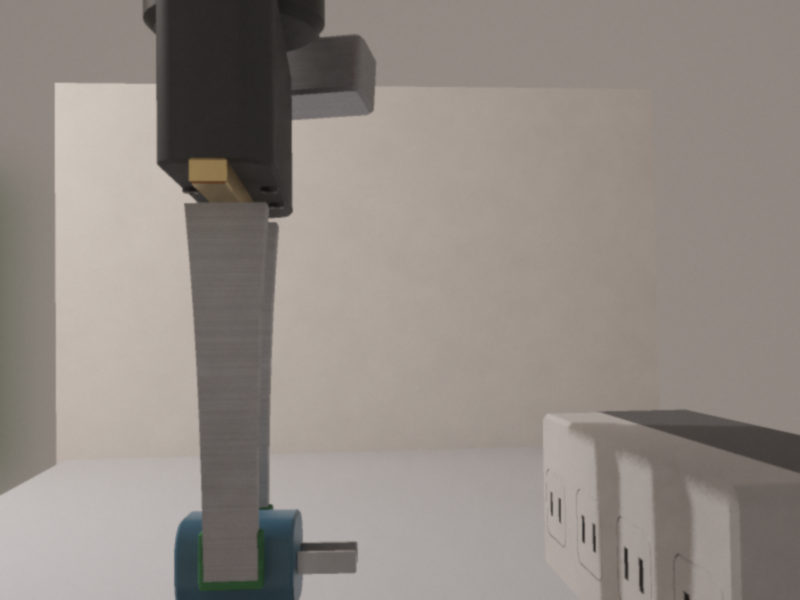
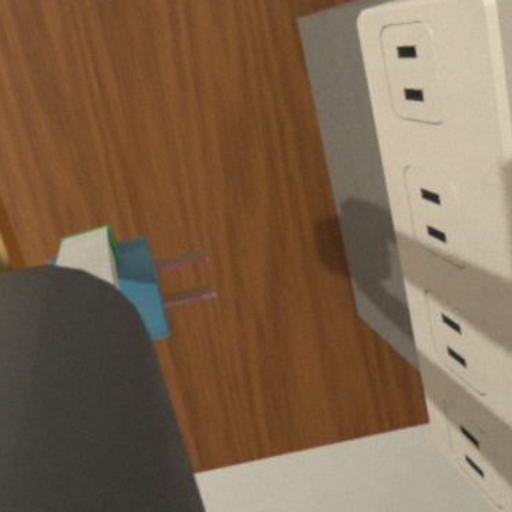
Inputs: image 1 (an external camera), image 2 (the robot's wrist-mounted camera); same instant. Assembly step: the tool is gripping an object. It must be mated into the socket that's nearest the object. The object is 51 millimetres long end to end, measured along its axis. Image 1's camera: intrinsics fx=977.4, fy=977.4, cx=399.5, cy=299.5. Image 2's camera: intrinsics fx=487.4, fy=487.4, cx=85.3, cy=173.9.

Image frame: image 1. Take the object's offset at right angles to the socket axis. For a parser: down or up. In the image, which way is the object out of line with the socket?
down
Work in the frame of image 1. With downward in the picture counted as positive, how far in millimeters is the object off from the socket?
+4.7 mm
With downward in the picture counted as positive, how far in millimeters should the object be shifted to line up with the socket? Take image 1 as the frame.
-4.7 mm
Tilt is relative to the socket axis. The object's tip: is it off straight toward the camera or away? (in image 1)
Toward, by 3°.
